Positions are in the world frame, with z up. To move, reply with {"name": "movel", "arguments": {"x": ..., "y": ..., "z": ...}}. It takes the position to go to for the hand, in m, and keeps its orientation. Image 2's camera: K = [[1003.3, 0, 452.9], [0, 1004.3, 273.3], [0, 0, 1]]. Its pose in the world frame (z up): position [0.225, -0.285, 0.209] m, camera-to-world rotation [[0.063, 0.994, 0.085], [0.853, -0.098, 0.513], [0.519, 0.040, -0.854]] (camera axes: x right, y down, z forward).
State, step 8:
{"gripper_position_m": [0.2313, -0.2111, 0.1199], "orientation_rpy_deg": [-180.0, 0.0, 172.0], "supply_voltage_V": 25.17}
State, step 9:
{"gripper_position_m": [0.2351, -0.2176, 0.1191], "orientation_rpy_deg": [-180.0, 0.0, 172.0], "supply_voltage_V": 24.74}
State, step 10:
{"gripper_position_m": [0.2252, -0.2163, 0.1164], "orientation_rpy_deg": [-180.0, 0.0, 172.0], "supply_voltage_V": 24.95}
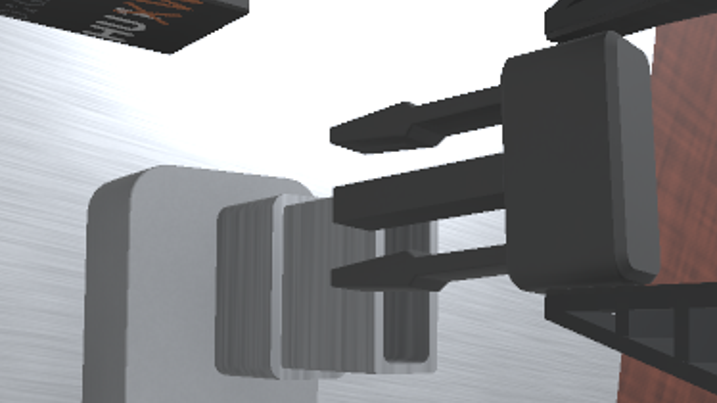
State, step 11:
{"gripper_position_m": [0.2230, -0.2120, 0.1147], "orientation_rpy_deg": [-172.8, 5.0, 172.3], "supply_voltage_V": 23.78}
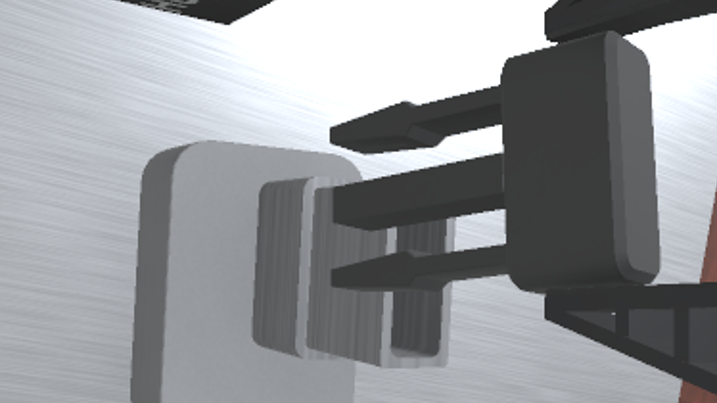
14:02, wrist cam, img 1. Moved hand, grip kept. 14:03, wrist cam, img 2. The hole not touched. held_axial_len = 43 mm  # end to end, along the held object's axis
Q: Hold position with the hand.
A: {"name": "movel", "arguments": {"x": 0.2230, "y": -0.2120, "z": 0.1147}}

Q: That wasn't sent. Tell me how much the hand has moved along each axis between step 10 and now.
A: [-0.0022, 0.0043, -0.0017]
